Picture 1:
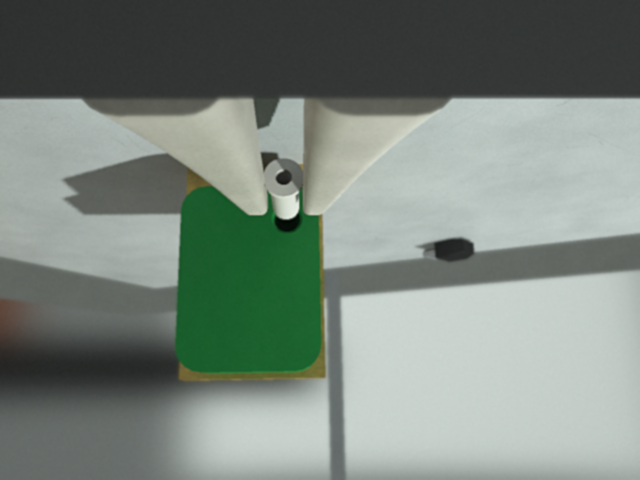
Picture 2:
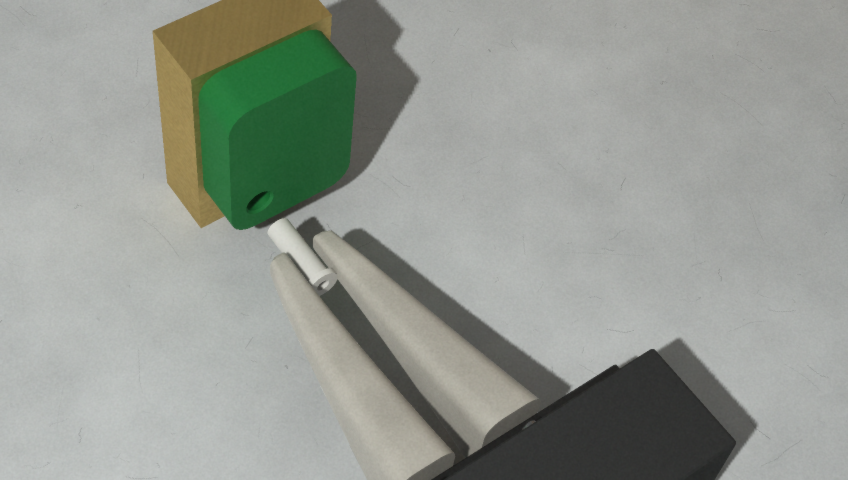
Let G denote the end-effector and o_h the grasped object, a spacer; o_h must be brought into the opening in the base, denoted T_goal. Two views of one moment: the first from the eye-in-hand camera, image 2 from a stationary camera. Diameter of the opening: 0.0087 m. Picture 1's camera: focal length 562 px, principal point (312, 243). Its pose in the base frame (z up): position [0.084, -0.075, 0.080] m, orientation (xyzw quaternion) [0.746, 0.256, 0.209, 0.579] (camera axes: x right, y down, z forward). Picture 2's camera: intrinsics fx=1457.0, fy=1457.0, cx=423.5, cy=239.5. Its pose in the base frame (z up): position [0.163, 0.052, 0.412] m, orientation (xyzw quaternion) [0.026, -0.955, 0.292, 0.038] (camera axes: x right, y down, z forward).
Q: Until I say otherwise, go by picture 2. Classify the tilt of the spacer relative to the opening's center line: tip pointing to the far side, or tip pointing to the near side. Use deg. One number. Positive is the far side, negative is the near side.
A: 0
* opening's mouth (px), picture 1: (287, 218)
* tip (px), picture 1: (286, 206)
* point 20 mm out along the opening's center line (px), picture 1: (285, 199)
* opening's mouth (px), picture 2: (259, 202)
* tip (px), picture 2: (278, 227)
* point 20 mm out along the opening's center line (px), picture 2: (293, 246)
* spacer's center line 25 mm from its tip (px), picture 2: (321, 283)
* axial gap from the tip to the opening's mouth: 11 mm
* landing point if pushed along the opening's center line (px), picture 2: (260, 203)
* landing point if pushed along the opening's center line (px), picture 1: (286, 216)
